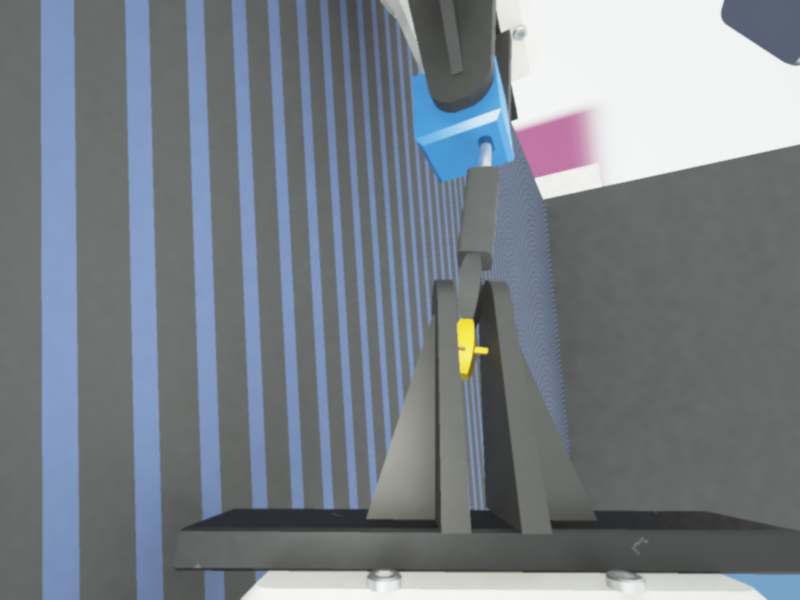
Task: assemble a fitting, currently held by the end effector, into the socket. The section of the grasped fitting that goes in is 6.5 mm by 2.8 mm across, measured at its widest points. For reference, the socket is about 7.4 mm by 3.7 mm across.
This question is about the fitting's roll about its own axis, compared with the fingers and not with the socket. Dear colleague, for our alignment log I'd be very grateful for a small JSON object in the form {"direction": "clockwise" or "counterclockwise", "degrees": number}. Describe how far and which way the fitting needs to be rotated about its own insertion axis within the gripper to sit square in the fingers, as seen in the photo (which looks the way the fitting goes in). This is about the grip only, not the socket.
{"direction": "clockwise", "degrees": 13.2}
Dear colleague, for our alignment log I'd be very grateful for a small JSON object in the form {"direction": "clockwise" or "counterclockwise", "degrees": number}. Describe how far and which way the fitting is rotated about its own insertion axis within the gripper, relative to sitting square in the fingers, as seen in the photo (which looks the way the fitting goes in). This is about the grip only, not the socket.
{"direction": "counterclockwise", "degrees": 13.2}
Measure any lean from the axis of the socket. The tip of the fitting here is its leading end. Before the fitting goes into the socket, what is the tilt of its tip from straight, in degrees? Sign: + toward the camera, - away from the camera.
-5.5°
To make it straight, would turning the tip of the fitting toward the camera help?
Yes
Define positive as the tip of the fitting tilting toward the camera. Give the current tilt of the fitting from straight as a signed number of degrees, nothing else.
-5.5
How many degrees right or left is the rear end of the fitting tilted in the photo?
9.3° left.
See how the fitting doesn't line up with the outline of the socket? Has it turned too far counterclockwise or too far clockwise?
clockwise
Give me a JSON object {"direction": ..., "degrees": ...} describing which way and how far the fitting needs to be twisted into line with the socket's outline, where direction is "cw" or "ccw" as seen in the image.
{"direction": "ccw", "degrees": 11.4}
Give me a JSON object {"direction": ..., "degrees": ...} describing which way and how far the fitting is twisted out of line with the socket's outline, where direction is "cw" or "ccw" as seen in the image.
{"direction": "cw", "degrees": 11.4}
